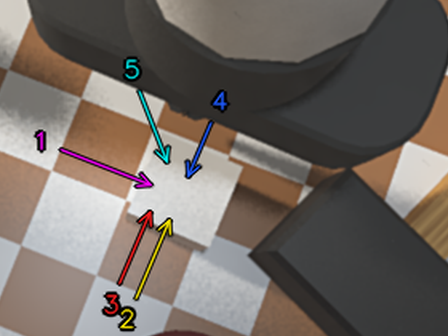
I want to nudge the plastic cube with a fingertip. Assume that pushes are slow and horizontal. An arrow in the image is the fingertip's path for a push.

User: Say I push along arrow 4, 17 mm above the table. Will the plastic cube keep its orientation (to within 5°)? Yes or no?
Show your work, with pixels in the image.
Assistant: The push goes from (211, 122) to (188, 175).
In the image, it goes mostly down.
The center of mass is at (181, 194).
The push's line passes through the center of mass.
Pushing down, through the center of mass, slides it with almost no turn.
Answer: Yes
